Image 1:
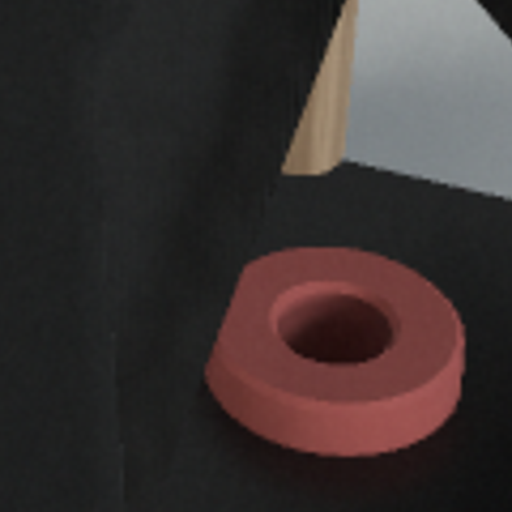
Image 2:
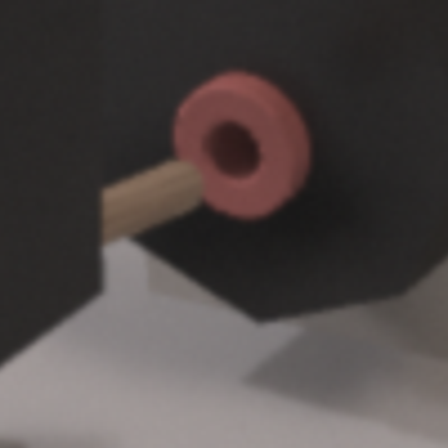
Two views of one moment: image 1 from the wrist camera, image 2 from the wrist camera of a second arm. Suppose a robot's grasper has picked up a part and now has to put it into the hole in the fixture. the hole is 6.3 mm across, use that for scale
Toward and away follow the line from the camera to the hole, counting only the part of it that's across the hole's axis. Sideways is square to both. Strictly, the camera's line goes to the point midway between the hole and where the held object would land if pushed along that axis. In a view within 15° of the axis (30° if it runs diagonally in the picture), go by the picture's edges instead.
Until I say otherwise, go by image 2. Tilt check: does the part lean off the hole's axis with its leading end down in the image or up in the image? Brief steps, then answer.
Leading end at (182, 184)
10 mm back along its center line: (125, 209)
If it were straight, that would be at (125, 224)
The difference has a component of 12.7 px up in the image
At about 10.79 px/mm, that's 12.7 / 10.79 = 1.2 mm
Its tail end leans asin(1.2 / 10) = 7° that way, so its leading end points down in the image
=> down
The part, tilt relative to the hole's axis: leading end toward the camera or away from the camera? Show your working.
Leading end at (182, 184)
10 mm back along its center line: (125, 209)
If it were straight, that would be at (125, 224)
The difference has a component of 7.3 px toward the camera
At about 8.05 px/mm, that's 7.3 / 8.05 = 0.9 mm
Its tail end leans asin(0.9 / 10) = 5° that way, so its leading end points away from the camera
=> away
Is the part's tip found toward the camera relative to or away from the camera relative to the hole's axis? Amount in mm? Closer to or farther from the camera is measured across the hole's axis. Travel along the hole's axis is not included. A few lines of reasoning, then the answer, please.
Image 2: leading end at (182, 184), hole at (232, 152)
Image 1: leading end at (299, 143), hole at (334, 321)
Let g be the gap along the axis, d the offset away from image 2's camera, and s the offset downward in image 2
s ≈ -0.2 mm
In image 2 it looks 5.6 mm out along the axis: 0.63 g + 0.78 d = 5.6
In image 1 it looks -2.4 mm across the axis (right is positive): 0.68 d - 0.74 s = -2.4
Solving: g = 13.5 mm, d = -3.7 mm
=> toward, 3.7 mm
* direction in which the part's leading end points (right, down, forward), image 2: [0.58, -0.36, 0.74]
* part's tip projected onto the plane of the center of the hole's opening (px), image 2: (254, 134)
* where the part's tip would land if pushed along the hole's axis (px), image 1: (289, 351)
